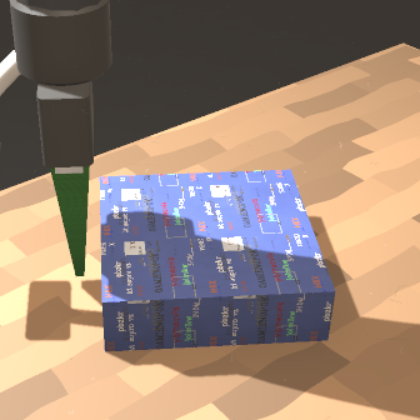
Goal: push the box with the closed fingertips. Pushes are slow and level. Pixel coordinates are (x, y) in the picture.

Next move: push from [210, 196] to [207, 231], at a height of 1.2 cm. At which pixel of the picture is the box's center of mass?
[205, 252]

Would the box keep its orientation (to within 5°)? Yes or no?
Yes
